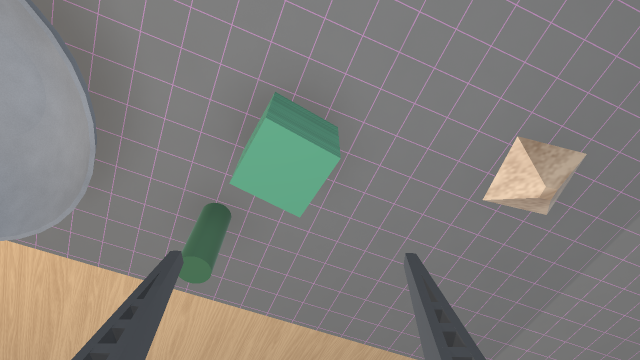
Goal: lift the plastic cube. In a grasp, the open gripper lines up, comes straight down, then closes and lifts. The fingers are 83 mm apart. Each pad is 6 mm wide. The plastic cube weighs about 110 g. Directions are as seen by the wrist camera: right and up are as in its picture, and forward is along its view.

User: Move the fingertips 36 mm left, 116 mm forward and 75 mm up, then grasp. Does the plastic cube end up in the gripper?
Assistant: No

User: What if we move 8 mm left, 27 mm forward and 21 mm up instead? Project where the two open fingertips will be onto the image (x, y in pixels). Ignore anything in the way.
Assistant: [186, 198] and [373, 199]

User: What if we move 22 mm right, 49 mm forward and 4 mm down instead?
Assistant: [261, 244] and [427, 246]
